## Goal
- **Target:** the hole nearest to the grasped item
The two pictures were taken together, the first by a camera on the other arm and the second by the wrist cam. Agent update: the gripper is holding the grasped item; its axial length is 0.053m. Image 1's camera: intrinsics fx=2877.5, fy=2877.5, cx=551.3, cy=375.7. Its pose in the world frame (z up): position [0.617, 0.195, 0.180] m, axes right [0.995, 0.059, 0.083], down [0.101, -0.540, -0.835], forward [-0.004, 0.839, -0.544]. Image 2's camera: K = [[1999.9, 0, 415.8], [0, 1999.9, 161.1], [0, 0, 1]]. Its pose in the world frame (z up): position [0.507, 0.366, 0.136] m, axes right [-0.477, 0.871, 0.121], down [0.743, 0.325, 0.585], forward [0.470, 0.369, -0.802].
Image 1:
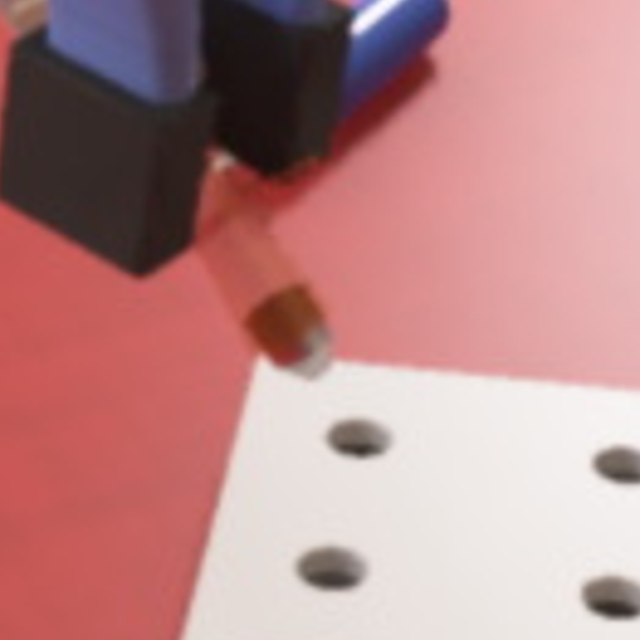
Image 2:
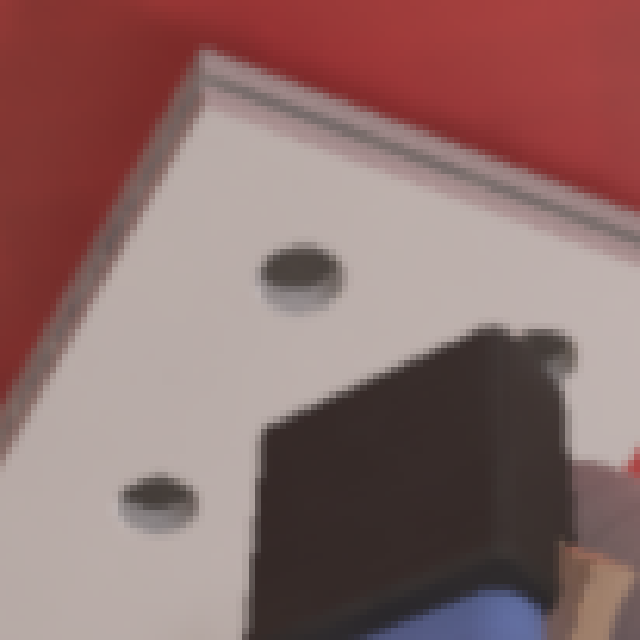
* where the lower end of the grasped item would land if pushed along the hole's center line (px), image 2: (334, 266)

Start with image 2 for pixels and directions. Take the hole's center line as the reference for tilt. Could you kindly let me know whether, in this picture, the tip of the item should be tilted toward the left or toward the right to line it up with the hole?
The tip should be tilted toward the right.
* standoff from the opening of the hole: 21 mm
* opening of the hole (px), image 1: (332, 568)

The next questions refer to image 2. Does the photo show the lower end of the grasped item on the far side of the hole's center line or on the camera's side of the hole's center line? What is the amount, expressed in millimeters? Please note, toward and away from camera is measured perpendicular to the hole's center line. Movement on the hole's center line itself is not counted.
camera's side, 1 mm

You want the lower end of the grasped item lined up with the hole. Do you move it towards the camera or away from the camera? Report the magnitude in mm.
away, 1 mm
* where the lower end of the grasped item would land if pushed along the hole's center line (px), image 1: (310, 553)
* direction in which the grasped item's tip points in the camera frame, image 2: [-0.43, -0.10, 0.90]
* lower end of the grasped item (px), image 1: (318, 372)
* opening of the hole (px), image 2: (299, 280)
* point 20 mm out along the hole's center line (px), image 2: (319, 451)
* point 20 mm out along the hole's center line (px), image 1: (341, 399)
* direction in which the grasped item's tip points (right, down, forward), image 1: [0.48, 0.79, 0.38]
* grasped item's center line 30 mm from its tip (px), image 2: (563, 562)

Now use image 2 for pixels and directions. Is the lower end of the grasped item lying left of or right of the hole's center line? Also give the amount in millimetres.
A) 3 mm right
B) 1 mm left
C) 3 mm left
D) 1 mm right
A

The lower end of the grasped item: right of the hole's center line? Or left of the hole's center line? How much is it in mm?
right, 3 mm
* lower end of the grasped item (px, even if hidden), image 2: (359, 449)

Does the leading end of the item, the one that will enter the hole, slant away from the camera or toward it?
away

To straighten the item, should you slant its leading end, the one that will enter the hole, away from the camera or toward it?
toward
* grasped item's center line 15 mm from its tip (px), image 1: (236, 245)

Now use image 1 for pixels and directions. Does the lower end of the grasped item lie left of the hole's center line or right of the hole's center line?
left

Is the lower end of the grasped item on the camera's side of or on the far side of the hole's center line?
far side

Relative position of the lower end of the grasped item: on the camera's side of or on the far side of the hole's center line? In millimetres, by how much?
far side, 2 mm

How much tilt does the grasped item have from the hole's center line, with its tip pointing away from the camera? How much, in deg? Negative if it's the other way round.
-9
